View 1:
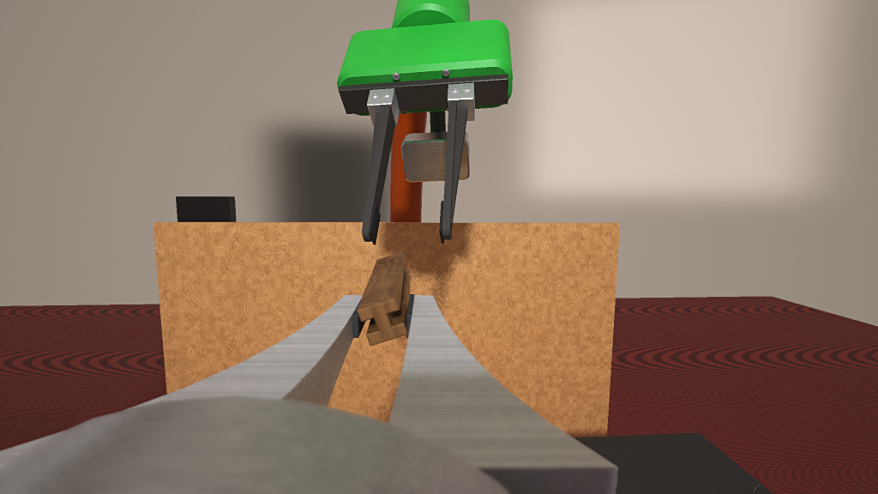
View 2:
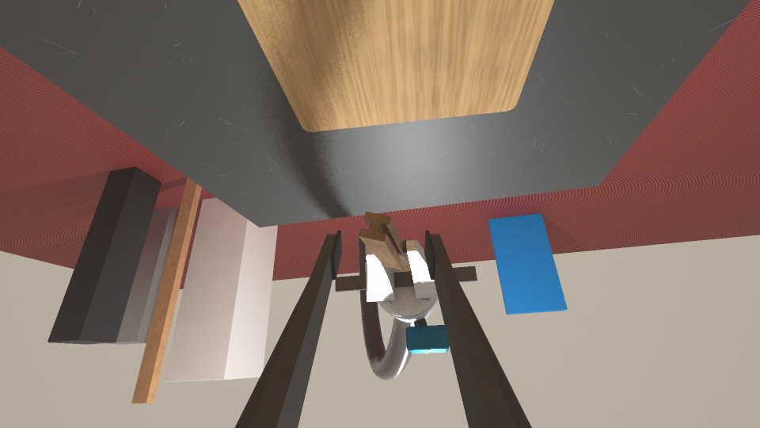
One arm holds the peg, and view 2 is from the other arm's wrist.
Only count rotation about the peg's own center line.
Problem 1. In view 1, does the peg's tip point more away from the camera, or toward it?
Away
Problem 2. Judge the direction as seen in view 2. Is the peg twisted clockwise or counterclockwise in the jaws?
Clockwise
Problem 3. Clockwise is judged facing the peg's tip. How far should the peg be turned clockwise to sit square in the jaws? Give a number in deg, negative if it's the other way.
-18
